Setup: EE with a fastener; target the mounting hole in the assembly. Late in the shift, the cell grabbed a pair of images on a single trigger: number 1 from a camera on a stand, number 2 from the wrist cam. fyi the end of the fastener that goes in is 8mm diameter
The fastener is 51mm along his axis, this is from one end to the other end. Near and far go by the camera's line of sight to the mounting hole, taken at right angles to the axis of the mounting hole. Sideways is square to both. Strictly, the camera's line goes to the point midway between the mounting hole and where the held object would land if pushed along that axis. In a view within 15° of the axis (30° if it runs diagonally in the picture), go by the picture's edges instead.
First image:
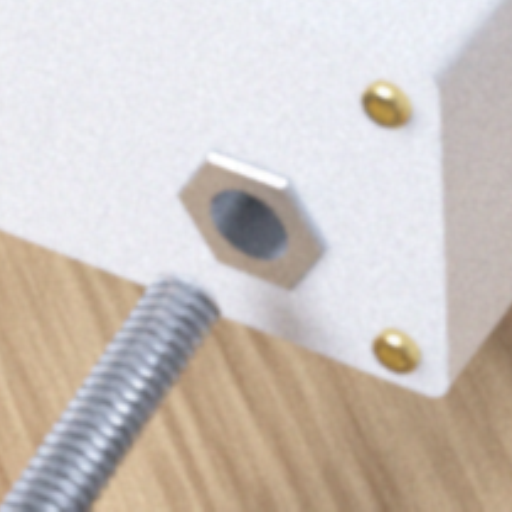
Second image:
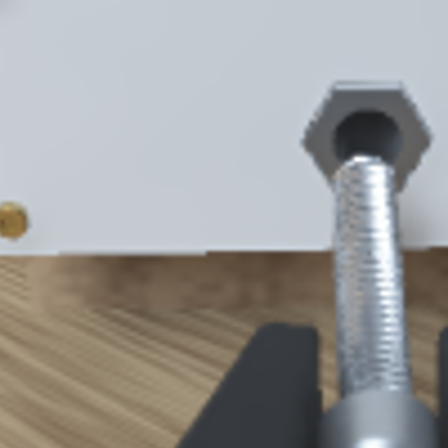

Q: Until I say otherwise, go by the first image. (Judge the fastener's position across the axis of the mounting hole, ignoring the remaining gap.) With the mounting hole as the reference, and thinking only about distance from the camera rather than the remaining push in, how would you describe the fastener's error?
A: Further from the camera than the target

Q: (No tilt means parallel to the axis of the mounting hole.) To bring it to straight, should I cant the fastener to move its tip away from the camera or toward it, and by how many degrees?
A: Tip away from the camera, 11°

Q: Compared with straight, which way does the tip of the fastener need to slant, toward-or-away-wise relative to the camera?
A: Away from the camera
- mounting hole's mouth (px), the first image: (248, 225)
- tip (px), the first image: (190, 293)
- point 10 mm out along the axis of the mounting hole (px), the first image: (196, 288)
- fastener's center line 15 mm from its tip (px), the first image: (111, 411)
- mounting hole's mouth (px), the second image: (367, 141)
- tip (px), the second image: (364, 180)
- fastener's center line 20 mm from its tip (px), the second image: (369, 283)
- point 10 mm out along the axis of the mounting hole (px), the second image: (371, 171)
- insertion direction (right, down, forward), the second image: [-0.09, -0.39, 0.91]
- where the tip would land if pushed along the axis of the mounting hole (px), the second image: (360, 151)
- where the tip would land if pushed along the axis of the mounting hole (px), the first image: (242, 231)

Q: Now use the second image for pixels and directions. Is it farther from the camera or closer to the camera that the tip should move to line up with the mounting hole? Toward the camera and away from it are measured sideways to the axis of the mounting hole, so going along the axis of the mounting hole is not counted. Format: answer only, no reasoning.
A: closer

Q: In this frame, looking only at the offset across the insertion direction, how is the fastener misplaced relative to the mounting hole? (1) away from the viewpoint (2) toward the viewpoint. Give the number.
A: 1
